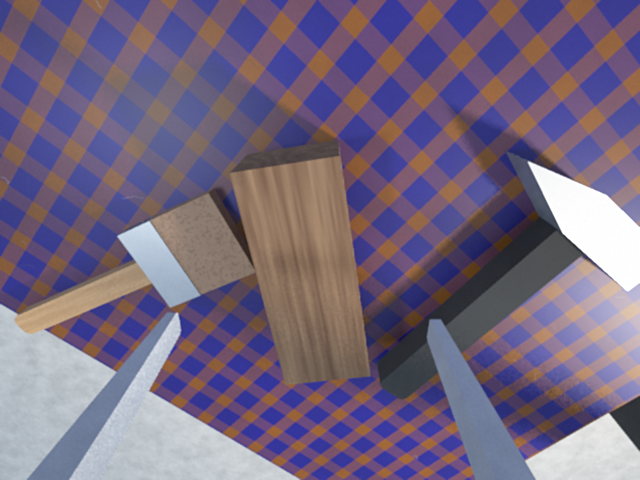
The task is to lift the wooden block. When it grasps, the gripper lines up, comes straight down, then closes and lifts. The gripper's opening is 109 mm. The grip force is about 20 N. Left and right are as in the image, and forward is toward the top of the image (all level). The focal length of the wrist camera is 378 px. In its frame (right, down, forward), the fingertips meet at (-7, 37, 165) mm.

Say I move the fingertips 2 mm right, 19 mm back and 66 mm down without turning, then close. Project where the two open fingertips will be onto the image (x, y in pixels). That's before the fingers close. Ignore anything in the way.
(225, 282) and (402, 286)

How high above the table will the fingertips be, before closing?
39 mm

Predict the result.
It's held firmly, and lifts cleanly.
